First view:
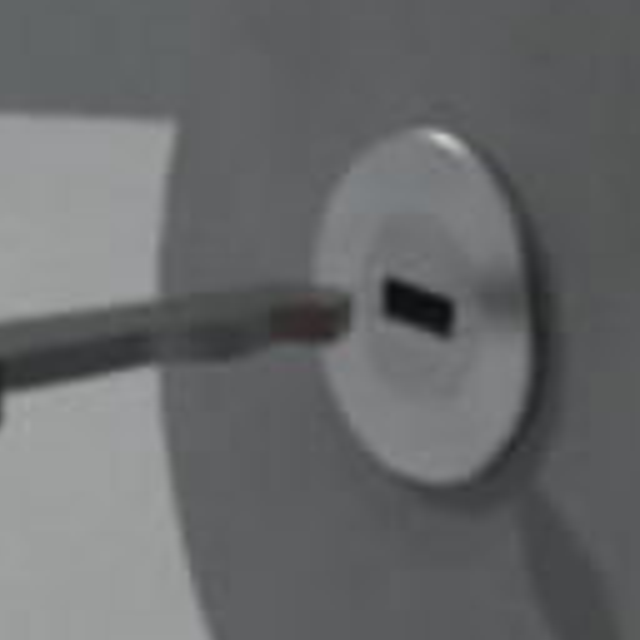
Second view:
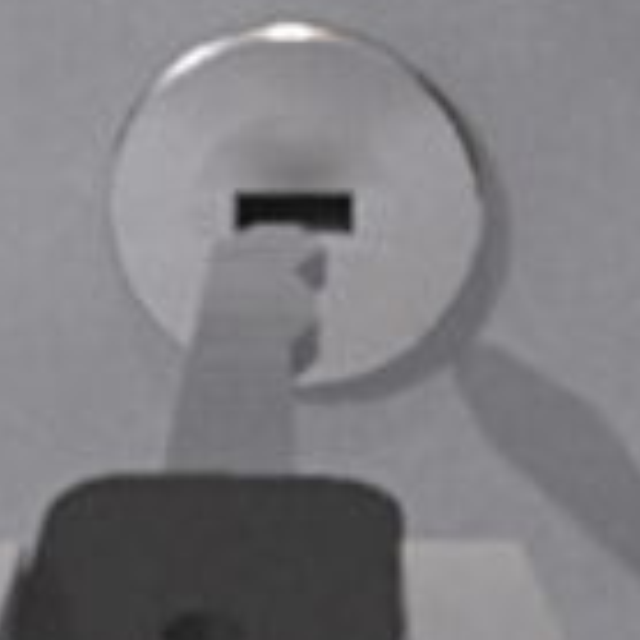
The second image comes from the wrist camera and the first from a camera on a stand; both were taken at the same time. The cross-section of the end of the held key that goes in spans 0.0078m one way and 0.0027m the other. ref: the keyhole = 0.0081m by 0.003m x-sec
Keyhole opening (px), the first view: (418, 307)
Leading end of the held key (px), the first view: (342, 308)
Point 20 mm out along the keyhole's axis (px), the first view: (183, 330)
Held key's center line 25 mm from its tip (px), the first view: (38, 353)
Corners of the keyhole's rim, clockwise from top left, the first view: (384, 273), (456, 299), (452, 341), (381, 315)
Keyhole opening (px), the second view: (293, 211)
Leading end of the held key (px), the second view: (278, 244)
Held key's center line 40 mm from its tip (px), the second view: (217, 589)
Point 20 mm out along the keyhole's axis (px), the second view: (271, 340)
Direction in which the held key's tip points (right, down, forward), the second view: [0.06, -0.20, 0.98]
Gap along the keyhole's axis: 6 mm
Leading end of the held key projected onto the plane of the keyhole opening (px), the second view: (284, 207)
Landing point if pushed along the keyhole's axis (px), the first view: (413, 301)
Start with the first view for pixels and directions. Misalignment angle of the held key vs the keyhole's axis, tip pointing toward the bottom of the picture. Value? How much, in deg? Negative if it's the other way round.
-2
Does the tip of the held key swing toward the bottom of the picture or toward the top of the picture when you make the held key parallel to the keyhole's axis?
Down
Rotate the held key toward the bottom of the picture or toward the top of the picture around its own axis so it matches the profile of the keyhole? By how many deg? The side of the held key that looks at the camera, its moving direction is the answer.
0 degrees
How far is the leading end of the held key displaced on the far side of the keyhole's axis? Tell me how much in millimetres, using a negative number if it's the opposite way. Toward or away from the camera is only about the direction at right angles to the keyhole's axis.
0
